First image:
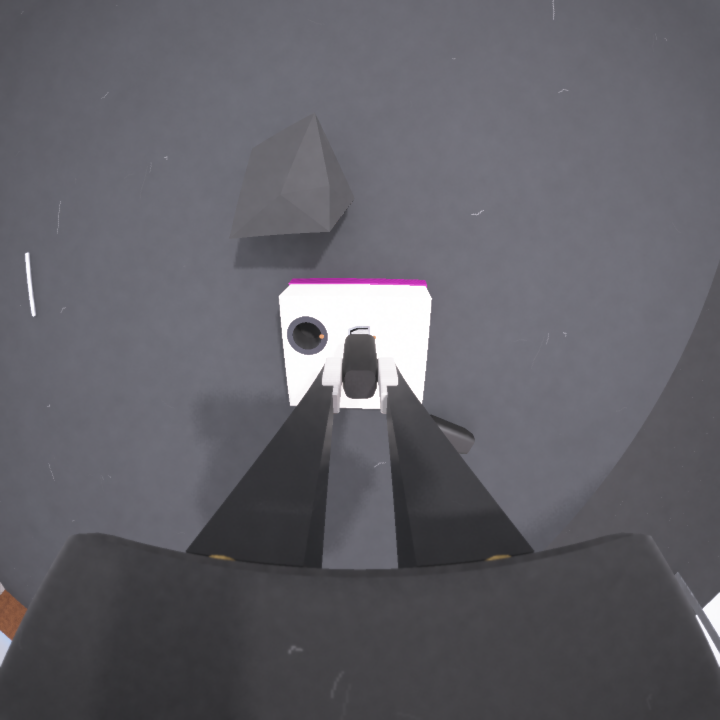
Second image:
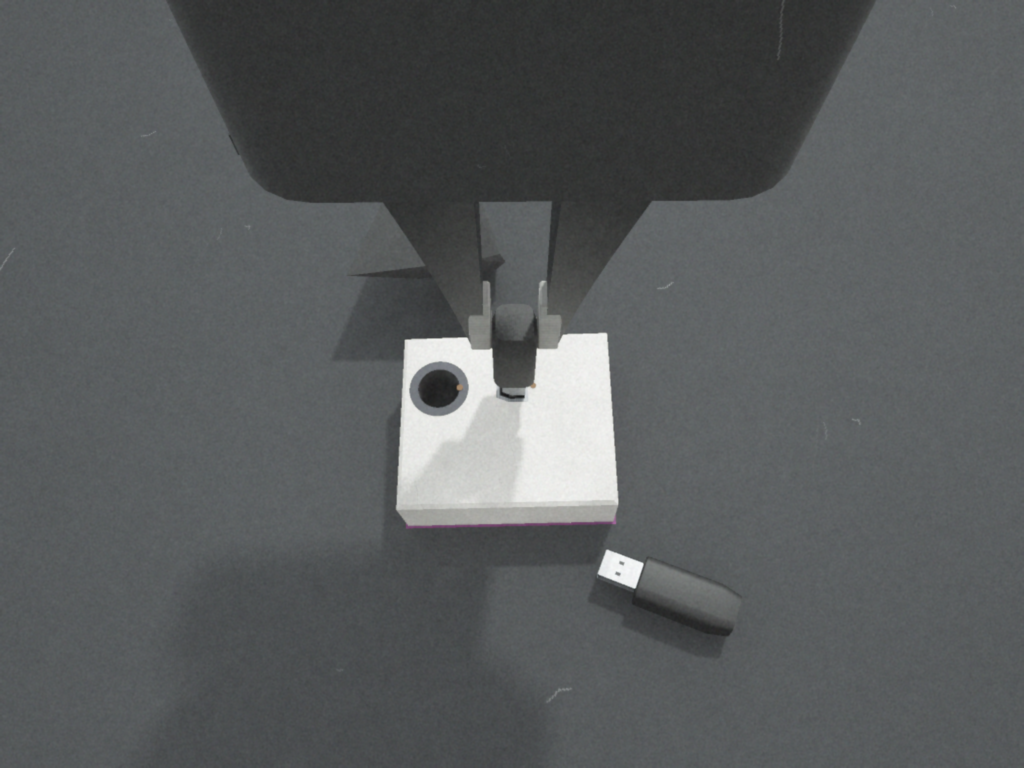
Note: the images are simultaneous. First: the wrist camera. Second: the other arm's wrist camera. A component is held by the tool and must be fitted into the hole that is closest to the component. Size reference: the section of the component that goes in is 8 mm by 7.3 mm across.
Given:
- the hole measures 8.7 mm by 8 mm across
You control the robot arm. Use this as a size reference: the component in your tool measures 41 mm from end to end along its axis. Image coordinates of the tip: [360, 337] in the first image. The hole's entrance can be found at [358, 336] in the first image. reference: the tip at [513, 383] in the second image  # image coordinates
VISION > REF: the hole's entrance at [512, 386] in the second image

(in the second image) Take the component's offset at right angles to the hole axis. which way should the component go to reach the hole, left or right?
left
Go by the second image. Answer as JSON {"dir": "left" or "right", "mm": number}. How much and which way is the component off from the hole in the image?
{"dir": "right", "mm": 1}
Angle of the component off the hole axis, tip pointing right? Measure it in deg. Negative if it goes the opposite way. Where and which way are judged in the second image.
-3.1
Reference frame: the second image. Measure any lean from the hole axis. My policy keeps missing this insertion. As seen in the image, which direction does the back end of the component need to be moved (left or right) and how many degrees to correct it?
Left, 3.1 degrees
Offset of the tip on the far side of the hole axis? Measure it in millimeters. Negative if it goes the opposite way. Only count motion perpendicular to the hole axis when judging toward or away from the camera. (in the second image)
0
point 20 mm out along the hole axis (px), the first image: [355, 356]
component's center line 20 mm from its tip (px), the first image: [360, 357]
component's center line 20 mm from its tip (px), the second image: [514, 356]
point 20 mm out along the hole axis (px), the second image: [508, 359]
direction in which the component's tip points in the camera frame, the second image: [0.00, 0.40, 0.92]
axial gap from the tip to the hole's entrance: 1 mm
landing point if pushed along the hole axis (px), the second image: [513, 385]
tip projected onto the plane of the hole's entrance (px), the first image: [360, 336]
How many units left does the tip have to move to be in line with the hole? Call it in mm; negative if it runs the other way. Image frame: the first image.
1
